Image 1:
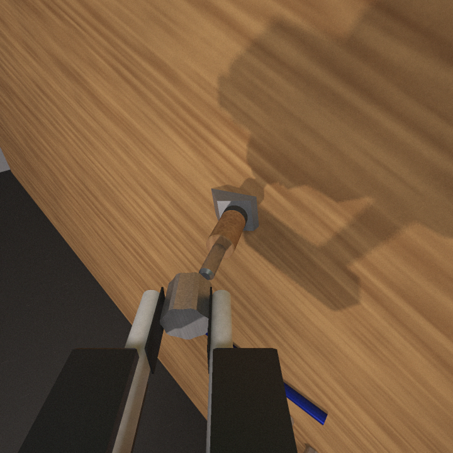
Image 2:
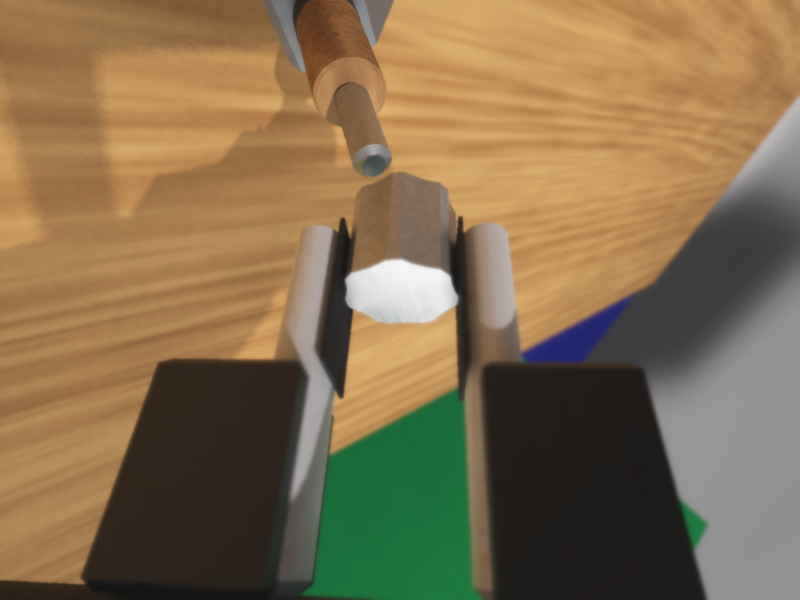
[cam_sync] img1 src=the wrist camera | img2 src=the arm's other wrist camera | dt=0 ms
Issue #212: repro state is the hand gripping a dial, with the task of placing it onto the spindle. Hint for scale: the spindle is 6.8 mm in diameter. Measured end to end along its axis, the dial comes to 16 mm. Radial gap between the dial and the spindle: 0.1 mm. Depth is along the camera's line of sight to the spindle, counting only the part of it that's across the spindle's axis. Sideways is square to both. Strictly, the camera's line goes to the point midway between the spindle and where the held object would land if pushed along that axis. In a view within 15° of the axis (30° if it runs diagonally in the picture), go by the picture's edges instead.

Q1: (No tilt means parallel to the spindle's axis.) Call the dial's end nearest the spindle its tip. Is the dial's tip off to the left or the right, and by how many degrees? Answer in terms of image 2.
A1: The right, 16°
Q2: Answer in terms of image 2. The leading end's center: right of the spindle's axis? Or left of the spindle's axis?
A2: right
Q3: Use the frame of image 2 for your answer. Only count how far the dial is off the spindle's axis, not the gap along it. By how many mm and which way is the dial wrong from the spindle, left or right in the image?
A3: 2.4 mm right
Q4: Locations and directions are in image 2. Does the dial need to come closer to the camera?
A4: Yes.
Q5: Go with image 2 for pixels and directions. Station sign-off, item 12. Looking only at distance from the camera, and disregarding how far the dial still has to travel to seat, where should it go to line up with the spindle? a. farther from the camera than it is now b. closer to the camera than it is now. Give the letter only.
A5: b
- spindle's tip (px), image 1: [205, 276]
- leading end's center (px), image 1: [190, 286]
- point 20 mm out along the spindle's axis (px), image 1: [186, 315]
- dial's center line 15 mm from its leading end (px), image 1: [185, 320]
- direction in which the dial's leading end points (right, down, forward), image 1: [0.00, -0.54, 0.84]
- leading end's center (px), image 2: [404, 210]
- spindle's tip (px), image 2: [374, 166]
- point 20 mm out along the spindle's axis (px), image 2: [404, 257]
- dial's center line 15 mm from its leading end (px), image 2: [400, 287]
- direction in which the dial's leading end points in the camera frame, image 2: [0.04, -0.85, 0.53]
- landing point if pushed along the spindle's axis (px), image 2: [391, 173]
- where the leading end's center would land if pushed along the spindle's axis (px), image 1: [198, 271]
